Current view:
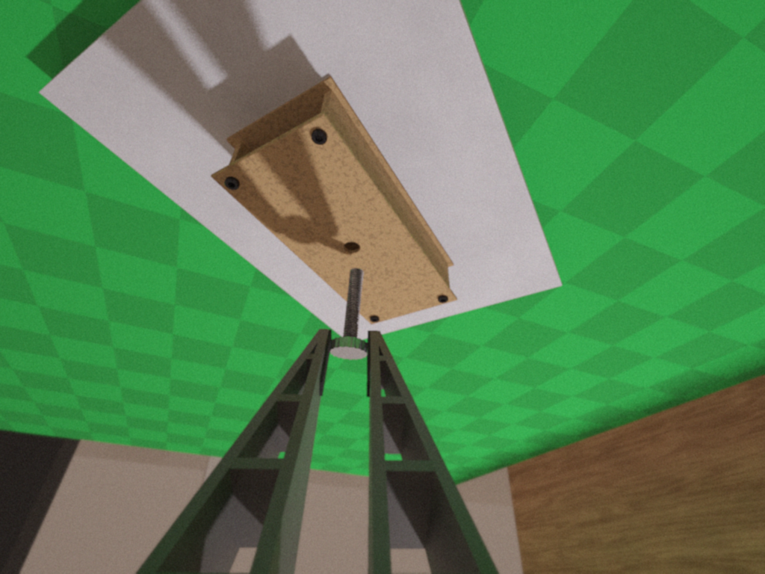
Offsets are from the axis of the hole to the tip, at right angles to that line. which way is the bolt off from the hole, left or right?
right
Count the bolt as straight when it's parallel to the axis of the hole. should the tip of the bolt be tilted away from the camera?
yes
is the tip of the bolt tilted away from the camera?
no
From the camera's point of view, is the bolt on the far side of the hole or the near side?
The far side
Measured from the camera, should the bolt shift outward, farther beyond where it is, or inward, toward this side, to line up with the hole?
Inward
